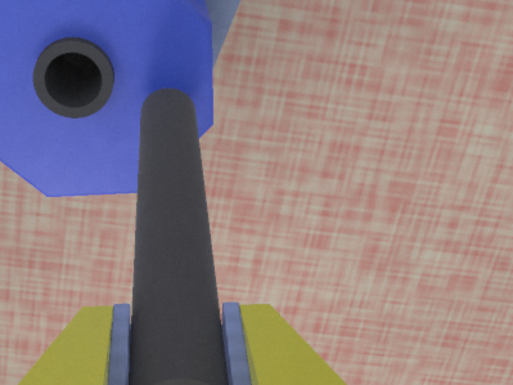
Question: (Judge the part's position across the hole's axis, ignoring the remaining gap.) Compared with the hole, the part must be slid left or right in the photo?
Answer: Left

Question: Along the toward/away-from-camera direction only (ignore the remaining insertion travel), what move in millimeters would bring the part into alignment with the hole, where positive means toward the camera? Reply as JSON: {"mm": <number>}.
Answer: {"mm": 3.6}

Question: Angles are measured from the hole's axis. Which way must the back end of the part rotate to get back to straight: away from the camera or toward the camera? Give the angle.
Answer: Toward the camera, 2°

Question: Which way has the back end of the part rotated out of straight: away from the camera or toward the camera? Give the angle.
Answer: Away from the camera, 2°
